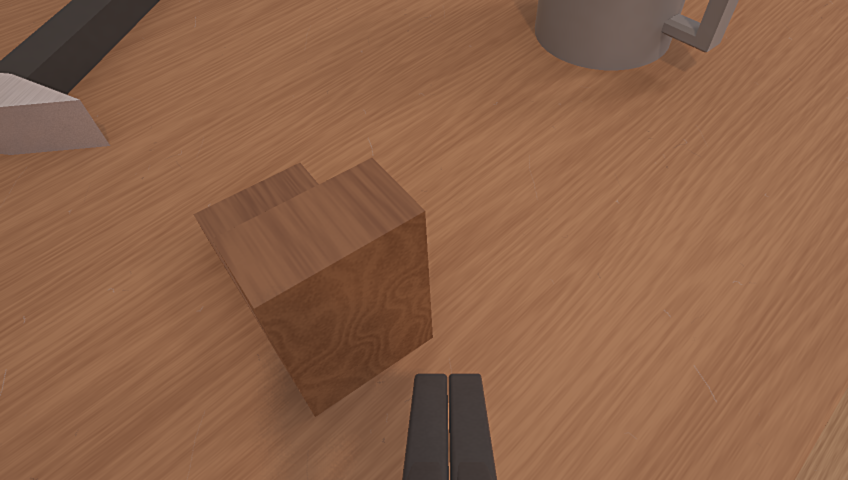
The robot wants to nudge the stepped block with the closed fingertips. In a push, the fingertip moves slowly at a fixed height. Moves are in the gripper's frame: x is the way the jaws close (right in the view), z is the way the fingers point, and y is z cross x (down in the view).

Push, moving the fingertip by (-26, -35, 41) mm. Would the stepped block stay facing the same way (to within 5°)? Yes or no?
No

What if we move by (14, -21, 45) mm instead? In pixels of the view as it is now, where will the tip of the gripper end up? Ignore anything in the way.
(491, 257)

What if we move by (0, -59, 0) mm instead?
(444, 130)
